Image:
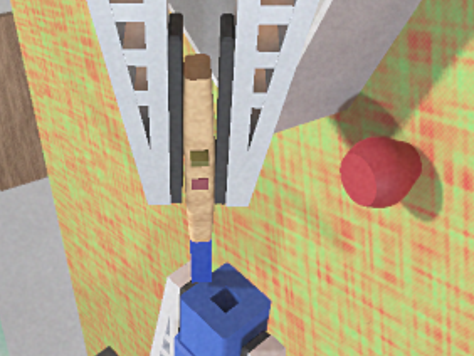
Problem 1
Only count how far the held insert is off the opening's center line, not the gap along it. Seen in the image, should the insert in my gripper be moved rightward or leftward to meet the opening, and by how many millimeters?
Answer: Rightward, 5.4 mm
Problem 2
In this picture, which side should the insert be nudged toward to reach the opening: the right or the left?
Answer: It should be nudged toward the right.
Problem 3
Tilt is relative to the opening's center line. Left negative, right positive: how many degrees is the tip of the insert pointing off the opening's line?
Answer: 2°
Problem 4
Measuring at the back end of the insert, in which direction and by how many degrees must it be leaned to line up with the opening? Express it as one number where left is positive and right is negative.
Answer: -2°
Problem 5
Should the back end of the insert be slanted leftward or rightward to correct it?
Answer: It should be slanted rightward.
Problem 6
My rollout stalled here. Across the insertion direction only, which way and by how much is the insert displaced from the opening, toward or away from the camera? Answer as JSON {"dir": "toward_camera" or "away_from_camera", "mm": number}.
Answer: {"dir": "away_from_camera", "mm": 4.9}
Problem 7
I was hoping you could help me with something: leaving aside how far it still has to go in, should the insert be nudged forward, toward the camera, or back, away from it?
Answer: forward
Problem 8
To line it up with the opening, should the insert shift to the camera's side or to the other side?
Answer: the camera's side
